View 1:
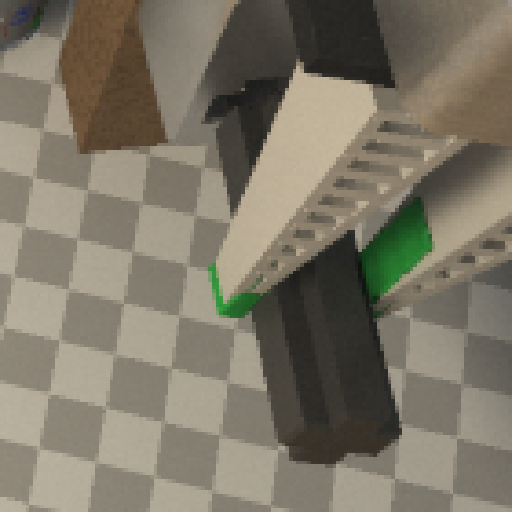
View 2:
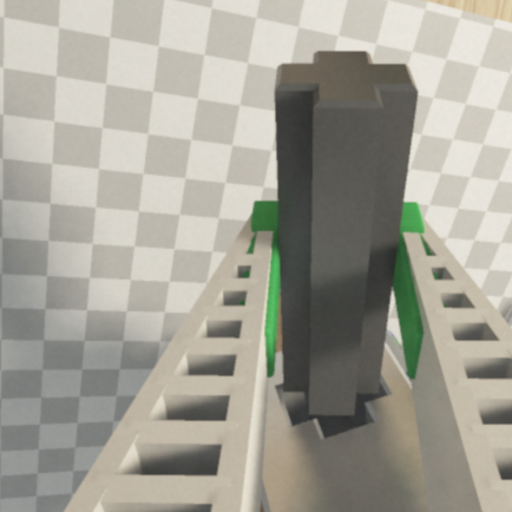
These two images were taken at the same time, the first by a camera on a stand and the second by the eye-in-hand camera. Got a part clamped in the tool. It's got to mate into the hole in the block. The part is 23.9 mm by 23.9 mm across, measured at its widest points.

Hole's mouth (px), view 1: (264, 104)
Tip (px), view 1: (269, 121)
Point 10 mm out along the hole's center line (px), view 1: (275, 142)
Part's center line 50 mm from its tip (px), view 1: (311, 308)
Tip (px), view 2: (330, 377)
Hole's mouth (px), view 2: (332, 389)
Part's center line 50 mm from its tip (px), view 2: (337, 223)
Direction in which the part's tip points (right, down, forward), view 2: [0.00, 0.80, 0.60]
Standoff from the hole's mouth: 5 mm
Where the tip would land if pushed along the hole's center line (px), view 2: (331, 389)
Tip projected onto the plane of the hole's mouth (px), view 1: (264, 104)
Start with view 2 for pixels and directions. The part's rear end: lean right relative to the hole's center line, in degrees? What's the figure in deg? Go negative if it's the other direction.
7.1
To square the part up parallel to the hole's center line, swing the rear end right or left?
Left
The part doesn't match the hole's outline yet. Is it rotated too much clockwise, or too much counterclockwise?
It's rotated too much clockwise.
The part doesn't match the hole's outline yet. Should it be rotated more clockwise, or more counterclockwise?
It should be rotated more counterclockwise.
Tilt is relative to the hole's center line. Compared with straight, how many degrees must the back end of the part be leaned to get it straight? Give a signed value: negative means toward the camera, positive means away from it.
+6.6°
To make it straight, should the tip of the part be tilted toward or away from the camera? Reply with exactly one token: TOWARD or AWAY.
TOWARD
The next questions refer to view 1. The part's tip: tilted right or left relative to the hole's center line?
Right
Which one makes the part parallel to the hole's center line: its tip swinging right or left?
Left
